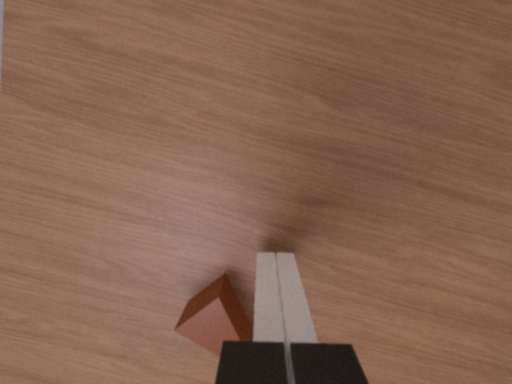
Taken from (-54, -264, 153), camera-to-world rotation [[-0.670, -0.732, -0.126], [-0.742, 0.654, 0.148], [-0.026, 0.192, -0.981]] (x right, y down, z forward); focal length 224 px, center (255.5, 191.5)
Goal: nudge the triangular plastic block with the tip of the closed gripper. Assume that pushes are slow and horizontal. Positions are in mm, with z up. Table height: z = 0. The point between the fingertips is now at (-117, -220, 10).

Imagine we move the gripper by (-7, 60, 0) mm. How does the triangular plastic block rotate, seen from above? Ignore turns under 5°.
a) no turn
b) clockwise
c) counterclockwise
c

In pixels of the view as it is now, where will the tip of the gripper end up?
(219, 316)
